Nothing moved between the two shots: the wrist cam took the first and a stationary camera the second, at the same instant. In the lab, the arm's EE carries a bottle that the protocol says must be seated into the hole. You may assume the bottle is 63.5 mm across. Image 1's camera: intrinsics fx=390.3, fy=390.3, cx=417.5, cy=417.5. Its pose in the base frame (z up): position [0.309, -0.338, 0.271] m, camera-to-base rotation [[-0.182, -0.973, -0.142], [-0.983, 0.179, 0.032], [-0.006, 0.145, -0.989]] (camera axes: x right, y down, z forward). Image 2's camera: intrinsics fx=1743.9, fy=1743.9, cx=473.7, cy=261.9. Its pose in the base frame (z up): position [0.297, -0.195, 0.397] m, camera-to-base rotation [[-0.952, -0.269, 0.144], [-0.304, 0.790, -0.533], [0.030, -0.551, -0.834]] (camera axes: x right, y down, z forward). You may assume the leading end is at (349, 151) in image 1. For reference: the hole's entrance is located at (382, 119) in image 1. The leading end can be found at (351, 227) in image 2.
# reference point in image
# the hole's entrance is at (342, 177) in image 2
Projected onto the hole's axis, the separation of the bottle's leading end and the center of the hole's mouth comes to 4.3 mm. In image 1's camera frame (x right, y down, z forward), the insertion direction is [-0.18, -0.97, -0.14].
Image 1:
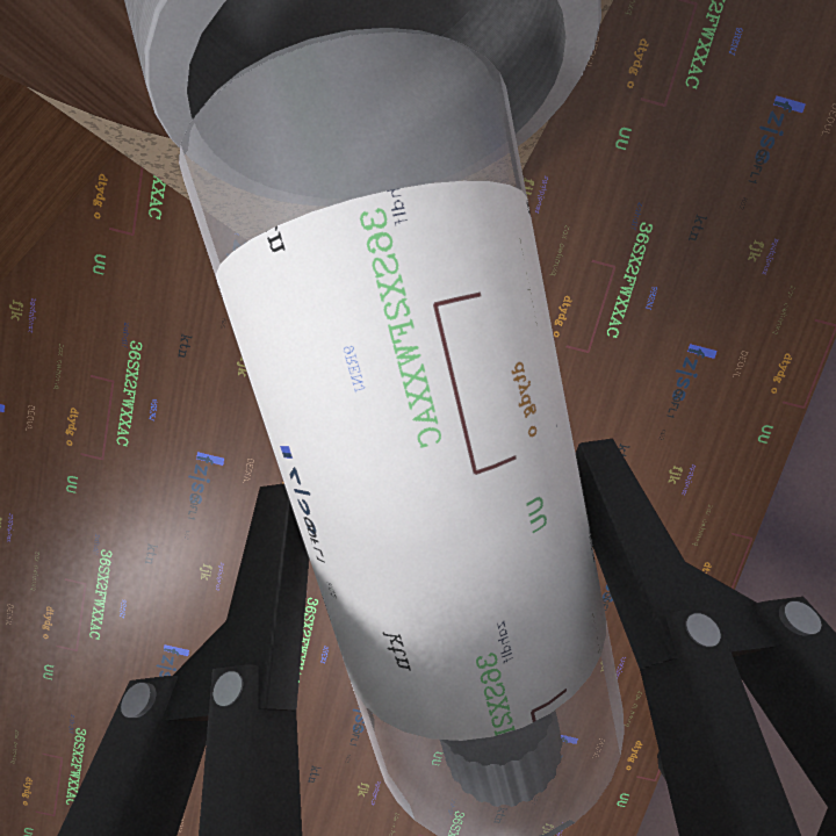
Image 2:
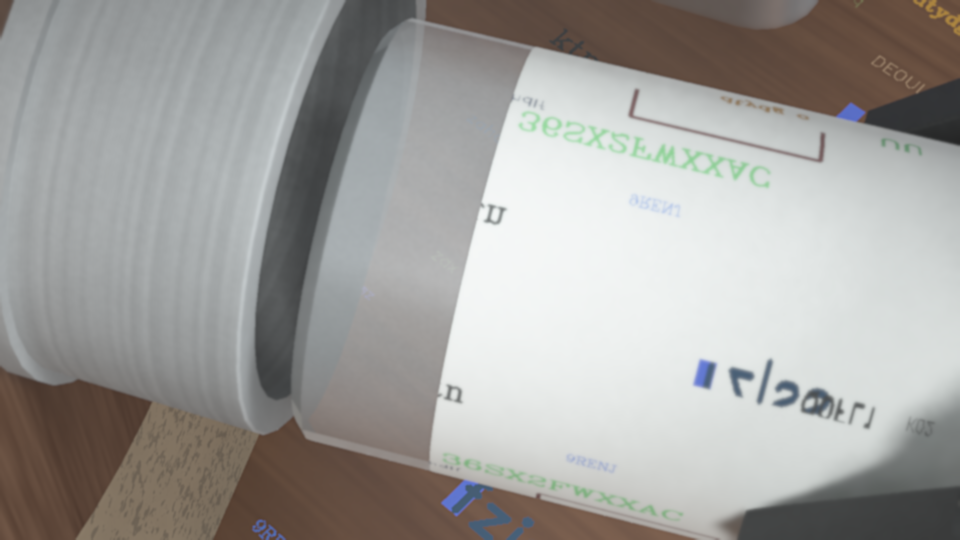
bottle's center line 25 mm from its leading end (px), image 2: (515, 267)
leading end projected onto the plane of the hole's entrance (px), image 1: (344, 129)
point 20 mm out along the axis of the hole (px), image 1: (401, 223)
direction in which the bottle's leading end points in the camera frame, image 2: [-0.97, -0.24, 0.08]

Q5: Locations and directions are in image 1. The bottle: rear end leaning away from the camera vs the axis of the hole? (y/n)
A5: yes

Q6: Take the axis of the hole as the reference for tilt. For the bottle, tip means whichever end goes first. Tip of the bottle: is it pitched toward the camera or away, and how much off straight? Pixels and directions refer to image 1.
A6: Toward, 2°

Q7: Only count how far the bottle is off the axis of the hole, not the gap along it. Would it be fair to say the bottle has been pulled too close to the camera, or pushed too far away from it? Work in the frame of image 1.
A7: pushed
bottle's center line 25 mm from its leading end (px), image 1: (381, 276)
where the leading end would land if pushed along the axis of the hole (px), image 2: (323, 219)

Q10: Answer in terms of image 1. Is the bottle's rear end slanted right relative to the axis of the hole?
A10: yes

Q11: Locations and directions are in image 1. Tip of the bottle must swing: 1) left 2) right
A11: 2

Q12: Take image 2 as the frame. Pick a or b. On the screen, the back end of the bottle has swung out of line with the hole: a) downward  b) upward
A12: b

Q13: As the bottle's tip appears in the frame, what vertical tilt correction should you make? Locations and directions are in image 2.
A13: Tip tilted up
